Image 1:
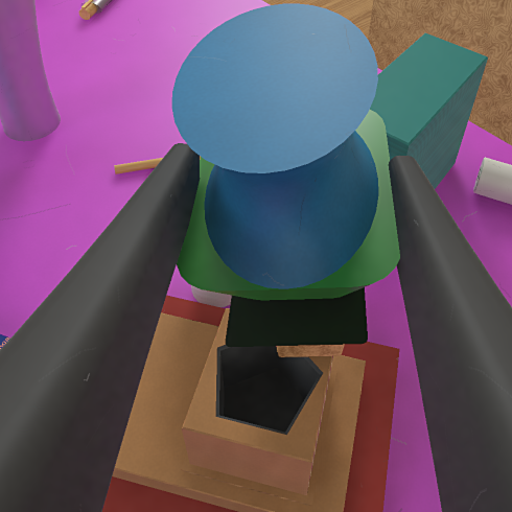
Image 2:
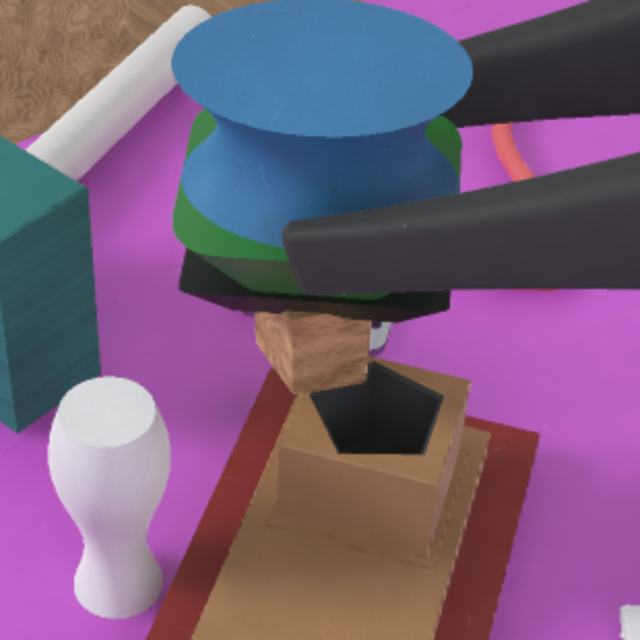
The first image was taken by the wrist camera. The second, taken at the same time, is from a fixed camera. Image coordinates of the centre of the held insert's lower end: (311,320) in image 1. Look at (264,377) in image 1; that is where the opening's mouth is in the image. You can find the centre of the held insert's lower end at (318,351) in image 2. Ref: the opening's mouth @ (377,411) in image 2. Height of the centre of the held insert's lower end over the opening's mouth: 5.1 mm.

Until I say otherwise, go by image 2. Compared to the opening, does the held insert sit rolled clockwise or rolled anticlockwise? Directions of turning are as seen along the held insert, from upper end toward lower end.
anticlockwise

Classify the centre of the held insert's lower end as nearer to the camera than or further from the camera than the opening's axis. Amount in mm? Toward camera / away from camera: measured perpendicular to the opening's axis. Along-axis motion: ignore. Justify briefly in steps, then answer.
Image 2: lower end at (318,351), opening at (377,411)
Image 1: lower end at (311,320), opening at (264,377)
Let g be the gap along the axis, d the offset away from image 2's camera, and s the offset to the right in image 2
s ≈ -15.2 mm
In image 2 it looks 12.4 mm out along the axis: 0.7 g + 0.72 d + 0.02 s = 12.4
In image 1 it looks 13.6 mm across the axis (right is positive): 1.0 d - 0.06 s = 13.6
Solving: g = 5.1 mm, d = 12.7 mm
Final answer: further, 12.7 mm

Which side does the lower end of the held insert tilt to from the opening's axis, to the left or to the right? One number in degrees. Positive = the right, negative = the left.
2

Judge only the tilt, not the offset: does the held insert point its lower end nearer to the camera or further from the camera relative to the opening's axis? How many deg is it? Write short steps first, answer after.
Lower end at (318,351)
50 mm back along its center line: (319,204)
If it were straight, that would be at (329,183)
The difference has a component of 19.5 px nearer to the camera
At about 2.88 px/mm, that's 19.5 / 2.88 = 6.8 mm
Its upper end leans asin(6.8 / 50) = 8° that way, so its lower end points further from the camera
Final answer: further, 8°
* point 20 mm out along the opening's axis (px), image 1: (264,341)
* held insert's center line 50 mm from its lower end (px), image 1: (294,205)
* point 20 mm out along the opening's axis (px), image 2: (384,348)
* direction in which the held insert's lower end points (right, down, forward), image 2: [0.03, 0.64, 0.76]
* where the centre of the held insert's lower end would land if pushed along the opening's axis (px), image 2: (317,367)
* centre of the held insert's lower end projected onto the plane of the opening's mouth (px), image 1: (310,329)

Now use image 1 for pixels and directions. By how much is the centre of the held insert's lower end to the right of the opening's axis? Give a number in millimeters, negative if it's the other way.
12.4
